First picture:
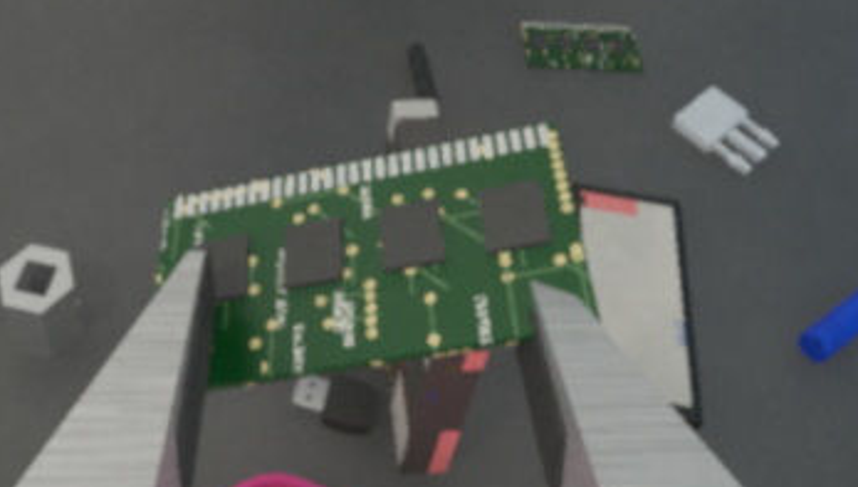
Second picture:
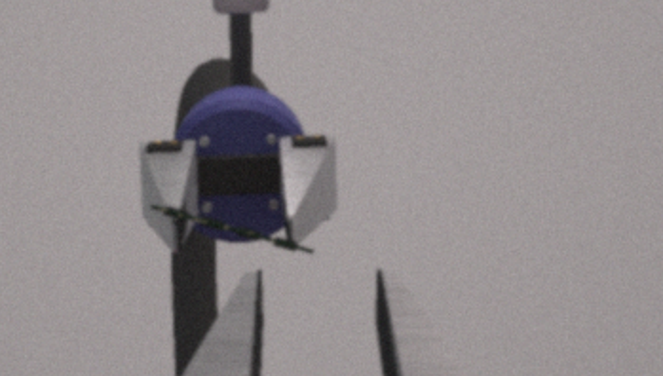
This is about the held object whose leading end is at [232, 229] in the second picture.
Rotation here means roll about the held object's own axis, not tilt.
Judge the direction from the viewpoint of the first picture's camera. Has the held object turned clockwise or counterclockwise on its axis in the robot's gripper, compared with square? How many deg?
counterclockwise, 17°

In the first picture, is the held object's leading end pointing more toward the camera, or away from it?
away

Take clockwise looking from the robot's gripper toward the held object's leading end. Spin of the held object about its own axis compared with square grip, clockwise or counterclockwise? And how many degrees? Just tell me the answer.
counterclockwise, 17°
